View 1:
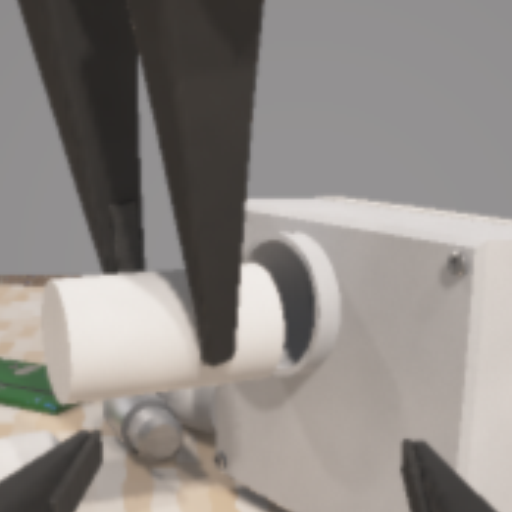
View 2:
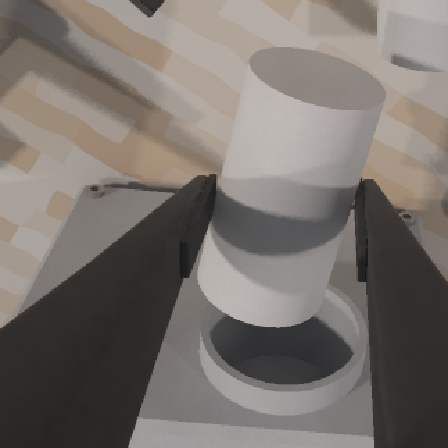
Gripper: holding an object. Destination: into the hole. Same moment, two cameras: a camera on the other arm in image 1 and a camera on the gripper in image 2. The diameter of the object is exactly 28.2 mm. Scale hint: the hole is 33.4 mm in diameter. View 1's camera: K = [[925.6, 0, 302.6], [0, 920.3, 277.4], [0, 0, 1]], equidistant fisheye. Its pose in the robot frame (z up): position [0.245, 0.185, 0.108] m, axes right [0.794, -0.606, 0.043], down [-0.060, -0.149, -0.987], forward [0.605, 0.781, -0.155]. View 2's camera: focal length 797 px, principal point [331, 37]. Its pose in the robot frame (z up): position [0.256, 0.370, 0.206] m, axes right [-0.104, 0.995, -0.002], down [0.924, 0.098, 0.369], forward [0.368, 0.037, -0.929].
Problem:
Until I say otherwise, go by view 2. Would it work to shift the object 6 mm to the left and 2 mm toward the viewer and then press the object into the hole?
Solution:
Not yet. That move goes the wrong way. Tilt the object's rear end 9° to the left and 2° toward the viewer, pivoting on its tip. Move the object 6 mm to the right and 2 mm toward the viewer. Then push it straight in.
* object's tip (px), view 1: [257, 320]
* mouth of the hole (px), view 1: [275, 304]
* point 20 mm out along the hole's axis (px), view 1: [208, 311]
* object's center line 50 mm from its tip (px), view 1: [56, 342]
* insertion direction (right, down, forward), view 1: [0.79, -0.06, 0.60]
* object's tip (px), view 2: [261, 282]
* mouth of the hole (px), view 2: [284, 326]
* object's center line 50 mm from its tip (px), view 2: [317, 77]
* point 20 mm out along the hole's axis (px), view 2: [292, 251]
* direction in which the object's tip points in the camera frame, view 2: [-0.26, 0.91, 0.32]
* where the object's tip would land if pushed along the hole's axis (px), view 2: [257, 317]
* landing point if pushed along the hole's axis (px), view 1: [289, 317]
